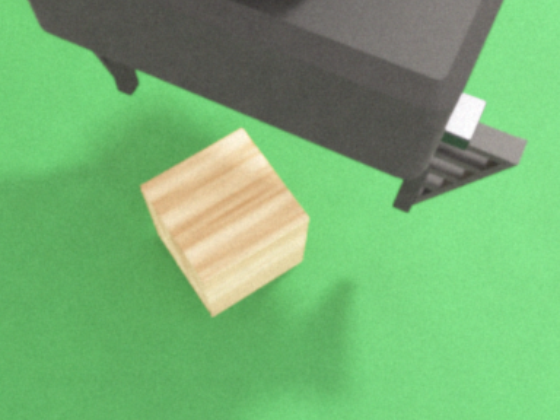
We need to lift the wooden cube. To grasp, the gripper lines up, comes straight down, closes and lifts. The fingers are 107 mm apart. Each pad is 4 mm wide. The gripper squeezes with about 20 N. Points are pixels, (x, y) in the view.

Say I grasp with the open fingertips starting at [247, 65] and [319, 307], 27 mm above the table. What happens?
It slips out as the fingers close.
